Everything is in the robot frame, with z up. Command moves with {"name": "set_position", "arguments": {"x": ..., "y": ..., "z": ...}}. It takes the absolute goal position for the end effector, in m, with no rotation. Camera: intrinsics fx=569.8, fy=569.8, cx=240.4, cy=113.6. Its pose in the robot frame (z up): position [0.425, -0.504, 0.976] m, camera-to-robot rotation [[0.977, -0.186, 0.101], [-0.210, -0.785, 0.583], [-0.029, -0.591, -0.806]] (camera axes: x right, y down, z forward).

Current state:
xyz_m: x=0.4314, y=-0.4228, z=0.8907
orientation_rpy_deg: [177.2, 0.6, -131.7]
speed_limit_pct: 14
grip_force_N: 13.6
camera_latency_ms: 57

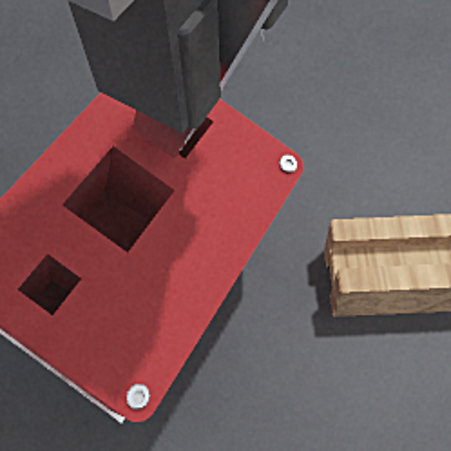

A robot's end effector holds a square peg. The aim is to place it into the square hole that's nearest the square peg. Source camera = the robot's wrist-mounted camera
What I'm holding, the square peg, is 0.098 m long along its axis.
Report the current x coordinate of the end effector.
0.4314 m

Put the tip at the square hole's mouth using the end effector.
{"name": "set_position", "arguments": {"x": 0.4346, "y": -0.4202, "z": 0.8860}}

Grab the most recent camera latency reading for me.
57 ms
